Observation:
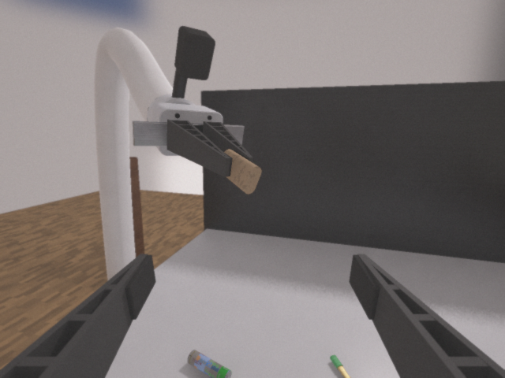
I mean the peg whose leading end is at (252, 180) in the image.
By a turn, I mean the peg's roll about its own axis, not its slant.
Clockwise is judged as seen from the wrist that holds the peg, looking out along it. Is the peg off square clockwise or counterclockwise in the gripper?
Counterclockwise
